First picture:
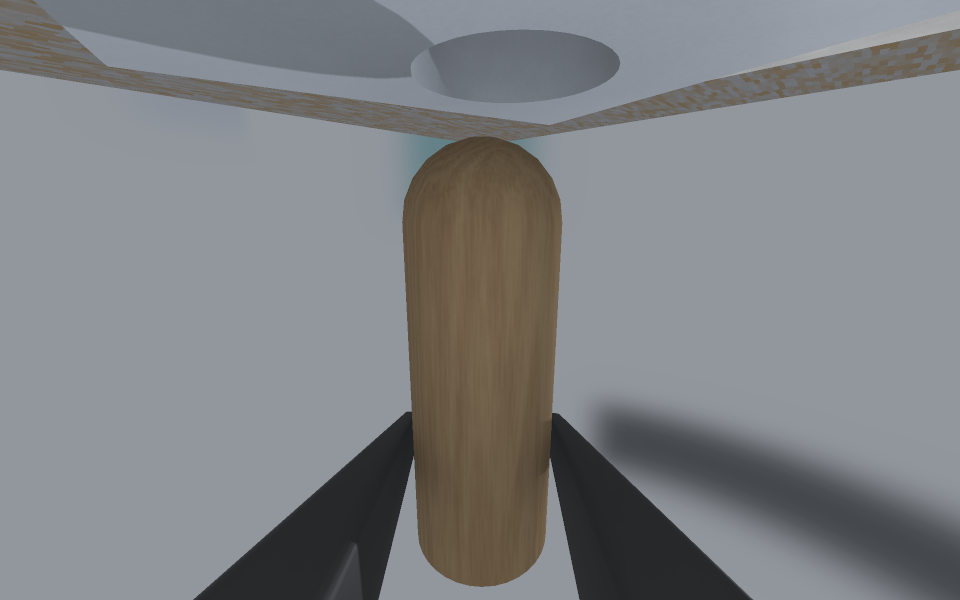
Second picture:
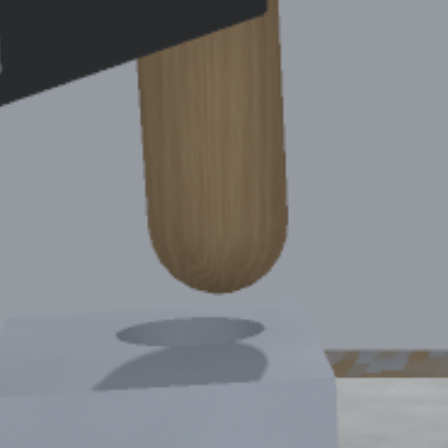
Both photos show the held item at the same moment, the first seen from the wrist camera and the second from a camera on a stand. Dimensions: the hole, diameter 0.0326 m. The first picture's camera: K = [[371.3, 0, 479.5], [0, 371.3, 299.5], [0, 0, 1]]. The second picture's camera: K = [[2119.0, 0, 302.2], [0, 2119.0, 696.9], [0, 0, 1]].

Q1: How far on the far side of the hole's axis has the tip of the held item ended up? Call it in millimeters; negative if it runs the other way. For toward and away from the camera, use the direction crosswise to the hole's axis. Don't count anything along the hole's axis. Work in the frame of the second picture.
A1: -1.2
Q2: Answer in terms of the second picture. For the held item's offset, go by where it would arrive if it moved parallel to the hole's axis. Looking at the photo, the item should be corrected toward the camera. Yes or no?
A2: No
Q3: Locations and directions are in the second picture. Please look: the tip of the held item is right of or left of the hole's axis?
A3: right
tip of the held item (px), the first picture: (482, 139)
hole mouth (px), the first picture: (512, 75)
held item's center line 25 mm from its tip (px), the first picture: (482, 275)
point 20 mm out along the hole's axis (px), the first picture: (510, 204)
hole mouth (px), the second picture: (190, 331)
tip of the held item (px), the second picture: (222, 291)
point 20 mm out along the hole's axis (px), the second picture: (184, 238)
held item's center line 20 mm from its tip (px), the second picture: (216, 196)
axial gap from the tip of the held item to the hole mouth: 8.6 mm
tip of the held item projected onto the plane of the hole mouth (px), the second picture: (224, 330)
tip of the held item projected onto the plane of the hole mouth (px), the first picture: (482, 86)
